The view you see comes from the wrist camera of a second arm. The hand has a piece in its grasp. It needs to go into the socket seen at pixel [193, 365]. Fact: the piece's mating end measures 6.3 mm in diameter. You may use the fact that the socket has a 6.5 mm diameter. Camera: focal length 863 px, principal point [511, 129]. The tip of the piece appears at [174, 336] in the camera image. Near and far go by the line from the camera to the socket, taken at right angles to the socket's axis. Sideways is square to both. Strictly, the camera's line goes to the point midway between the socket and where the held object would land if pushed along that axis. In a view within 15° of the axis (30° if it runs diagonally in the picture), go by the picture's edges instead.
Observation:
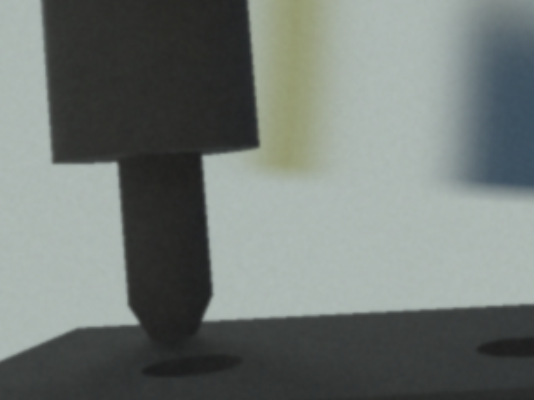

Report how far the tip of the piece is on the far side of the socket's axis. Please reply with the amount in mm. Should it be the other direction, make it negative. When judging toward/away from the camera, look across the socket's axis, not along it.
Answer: 10.9
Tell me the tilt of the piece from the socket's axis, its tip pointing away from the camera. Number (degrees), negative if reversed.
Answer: -1
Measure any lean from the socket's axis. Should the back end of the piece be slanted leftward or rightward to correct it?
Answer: It should be slanted rightward.
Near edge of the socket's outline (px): [194, 375]
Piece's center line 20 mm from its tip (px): [154, 82]
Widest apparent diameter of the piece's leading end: 47 px
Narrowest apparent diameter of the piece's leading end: 6 px
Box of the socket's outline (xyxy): [141, 354, 243, 377]
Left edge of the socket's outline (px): [141, 371]
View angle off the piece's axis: 82°
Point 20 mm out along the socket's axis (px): [185, 68]
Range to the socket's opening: 6.4 cm
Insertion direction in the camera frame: [0.04, 1.00, -0.04]
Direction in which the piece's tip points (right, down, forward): [0.09, 0.99, -0.04]
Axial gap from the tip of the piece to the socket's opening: 0.2 mm
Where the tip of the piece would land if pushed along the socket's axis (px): [174, 339]
